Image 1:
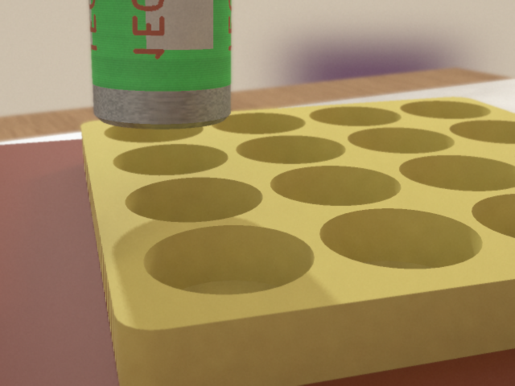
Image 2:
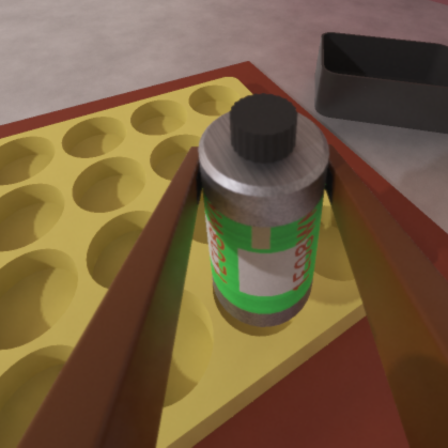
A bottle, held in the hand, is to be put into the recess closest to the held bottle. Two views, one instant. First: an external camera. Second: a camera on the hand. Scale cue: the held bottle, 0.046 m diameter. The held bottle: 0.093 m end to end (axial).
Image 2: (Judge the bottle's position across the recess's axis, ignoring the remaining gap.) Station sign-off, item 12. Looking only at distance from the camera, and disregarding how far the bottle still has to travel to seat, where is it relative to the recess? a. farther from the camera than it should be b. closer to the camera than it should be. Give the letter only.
b
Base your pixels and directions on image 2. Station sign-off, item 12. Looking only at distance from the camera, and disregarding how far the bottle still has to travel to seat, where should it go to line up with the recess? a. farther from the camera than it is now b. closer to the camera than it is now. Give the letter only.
a
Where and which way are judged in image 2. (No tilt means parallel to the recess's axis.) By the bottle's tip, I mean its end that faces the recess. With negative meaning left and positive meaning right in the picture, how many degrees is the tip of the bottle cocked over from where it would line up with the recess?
3°
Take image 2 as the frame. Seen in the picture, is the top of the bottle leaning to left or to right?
left
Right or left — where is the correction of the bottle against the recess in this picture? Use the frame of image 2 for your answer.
Left
